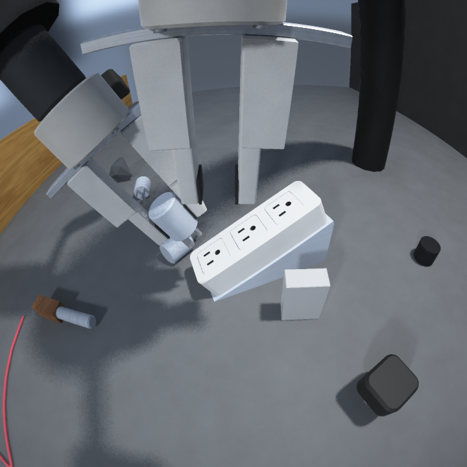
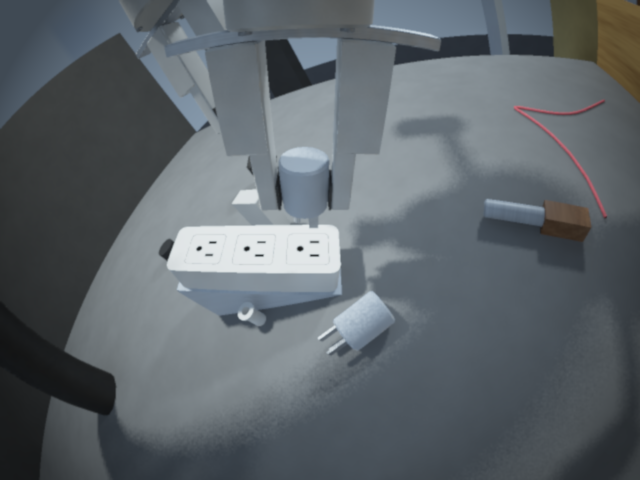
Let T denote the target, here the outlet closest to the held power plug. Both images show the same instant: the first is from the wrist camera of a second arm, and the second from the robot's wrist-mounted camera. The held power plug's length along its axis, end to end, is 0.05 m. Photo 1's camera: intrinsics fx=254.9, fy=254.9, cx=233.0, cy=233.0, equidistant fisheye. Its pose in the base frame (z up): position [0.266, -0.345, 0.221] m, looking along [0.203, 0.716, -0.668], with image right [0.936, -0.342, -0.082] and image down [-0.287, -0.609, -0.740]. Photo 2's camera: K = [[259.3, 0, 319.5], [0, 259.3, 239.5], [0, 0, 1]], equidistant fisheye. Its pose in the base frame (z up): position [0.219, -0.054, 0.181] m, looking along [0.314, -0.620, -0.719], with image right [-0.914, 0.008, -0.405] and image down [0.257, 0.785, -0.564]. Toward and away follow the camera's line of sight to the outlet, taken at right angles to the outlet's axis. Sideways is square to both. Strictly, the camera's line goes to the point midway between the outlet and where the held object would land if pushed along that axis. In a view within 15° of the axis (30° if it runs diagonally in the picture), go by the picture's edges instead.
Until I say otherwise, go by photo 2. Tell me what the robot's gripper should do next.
It's lined up and straight, so guide it straight in.
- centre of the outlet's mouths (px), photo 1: (212, 255)
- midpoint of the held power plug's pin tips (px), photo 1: (195, 238)
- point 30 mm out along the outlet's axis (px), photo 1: (195, 239)
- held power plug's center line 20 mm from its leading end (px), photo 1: (182, 225)
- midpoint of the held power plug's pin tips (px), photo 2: (306, 220)
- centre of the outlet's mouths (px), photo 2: (307, 248)
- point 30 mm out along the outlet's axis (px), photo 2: (306, 222)
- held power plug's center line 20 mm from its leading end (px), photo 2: (305, 198)
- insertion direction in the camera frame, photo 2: [0.00, 0.62, 0.78]
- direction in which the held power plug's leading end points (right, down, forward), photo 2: [-0.01, 0.62, 0.79]
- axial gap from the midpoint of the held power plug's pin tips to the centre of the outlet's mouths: 31 mm
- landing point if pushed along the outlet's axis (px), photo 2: (307, 248)
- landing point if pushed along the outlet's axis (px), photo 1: (212, 255)
